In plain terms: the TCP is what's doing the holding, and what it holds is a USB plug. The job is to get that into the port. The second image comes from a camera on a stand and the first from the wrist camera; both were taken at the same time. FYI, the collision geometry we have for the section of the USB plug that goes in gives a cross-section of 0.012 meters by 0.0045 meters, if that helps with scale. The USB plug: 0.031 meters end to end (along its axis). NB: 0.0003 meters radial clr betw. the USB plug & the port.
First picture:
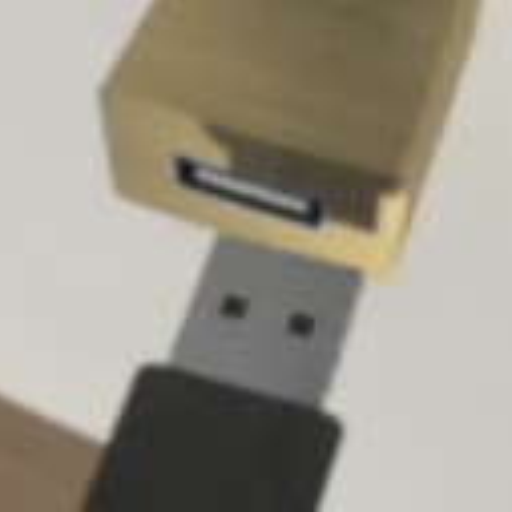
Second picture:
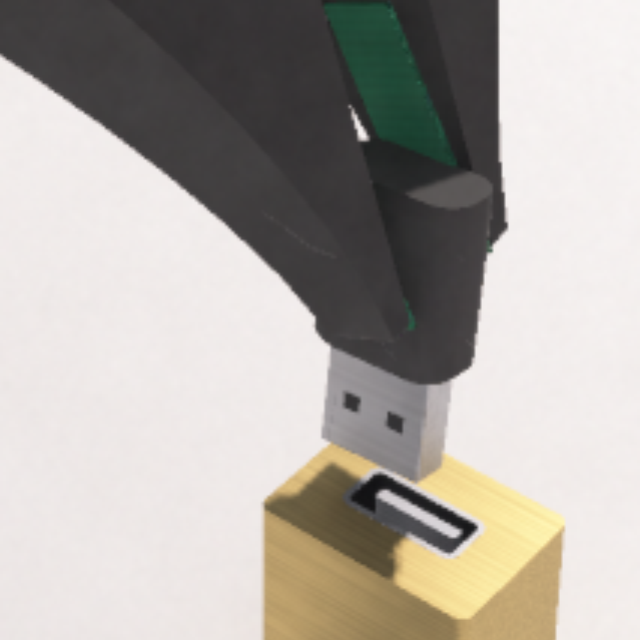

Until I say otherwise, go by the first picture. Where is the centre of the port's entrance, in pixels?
(247, 192)
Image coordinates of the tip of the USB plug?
(291, 258)
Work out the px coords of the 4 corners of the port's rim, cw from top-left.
(173, 152), (323, 200), (320, 230), (176, 184)
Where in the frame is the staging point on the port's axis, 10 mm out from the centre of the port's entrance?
(198, 292)
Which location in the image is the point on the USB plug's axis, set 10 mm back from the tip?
(251, 372)
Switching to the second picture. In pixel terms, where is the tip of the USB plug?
(380, 453)
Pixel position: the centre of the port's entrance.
(413, 512)
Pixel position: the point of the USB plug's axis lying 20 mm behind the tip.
(401, 276)
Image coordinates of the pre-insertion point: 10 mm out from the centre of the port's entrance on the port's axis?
(416, 437)
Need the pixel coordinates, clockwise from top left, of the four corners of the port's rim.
(347, 498), (378, 470), (480, 526), (450, 556)
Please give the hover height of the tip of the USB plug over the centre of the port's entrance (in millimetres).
3.9
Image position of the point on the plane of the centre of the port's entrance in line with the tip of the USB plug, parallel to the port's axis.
(380, 482)
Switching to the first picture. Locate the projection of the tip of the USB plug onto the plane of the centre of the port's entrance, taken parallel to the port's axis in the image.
(308, 219)
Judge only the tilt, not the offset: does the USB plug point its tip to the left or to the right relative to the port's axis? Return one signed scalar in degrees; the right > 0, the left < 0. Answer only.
-5.0
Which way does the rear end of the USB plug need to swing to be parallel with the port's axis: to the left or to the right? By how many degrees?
5.0° left
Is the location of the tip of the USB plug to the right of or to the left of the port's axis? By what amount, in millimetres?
5.4 mm right
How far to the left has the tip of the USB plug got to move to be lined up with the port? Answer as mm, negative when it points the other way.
5.4
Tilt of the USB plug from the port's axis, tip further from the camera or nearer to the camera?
Nearer
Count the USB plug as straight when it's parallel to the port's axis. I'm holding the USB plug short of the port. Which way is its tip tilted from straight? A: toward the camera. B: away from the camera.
A
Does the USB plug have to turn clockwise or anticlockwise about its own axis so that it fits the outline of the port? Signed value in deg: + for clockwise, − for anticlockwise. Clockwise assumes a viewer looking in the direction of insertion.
0.5
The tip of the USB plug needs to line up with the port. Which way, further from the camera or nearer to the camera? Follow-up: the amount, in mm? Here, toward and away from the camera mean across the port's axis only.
0.4 mm nearer
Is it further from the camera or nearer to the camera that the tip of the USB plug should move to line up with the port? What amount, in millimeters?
0.4 mm nearer
